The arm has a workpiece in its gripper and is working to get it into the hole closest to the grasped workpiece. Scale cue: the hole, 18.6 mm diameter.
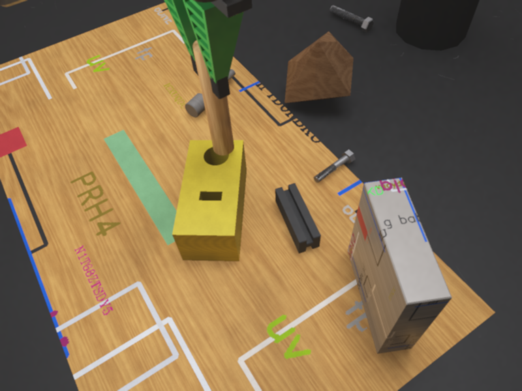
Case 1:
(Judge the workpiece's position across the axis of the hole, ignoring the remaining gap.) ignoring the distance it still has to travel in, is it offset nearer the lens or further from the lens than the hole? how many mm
further from the lens, 2.5 mm
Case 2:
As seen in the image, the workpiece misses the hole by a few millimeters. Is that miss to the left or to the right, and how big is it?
To the right, 6.4 mm
